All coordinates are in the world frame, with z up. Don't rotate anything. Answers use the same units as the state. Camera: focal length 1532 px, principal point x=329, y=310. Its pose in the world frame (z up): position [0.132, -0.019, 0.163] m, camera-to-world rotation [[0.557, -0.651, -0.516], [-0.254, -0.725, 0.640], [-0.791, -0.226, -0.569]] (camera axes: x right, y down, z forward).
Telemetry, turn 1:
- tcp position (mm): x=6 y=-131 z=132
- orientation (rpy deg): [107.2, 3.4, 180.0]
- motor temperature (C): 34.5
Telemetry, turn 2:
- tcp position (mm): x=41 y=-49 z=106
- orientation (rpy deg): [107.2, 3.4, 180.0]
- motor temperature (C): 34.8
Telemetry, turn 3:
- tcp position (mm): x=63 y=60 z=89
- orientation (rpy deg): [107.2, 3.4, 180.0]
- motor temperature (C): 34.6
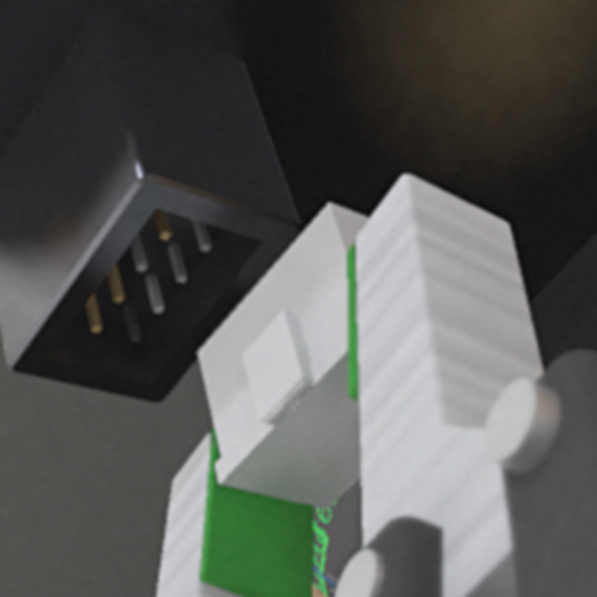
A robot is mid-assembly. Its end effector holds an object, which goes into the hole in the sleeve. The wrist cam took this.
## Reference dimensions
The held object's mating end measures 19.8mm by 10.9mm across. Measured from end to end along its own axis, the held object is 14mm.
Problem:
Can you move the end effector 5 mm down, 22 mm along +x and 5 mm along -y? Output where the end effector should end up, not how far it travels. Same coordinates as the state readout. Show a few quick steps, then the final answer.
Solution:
Now at x=63 y=60 z=89
Move by x=22 y=-5 z=-5
x: 63 + 22 = 85
y: 60 - 5 = 55
z: 89 - 5 = 84
=> x=85 y=55 z=84

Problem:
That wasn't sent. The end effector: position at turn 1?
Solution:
x=6 y=-131 z=132

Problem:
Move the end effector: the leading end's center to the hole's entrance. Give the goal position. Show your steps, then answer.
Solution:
Now at x=63 y=60 z=89
Move by x=-10 y=6 z=9
x: 63 - 10 = 53
y: 60 + 6 = 66
z: 89 + 9 = 98
=> x=53 y=66 z=98
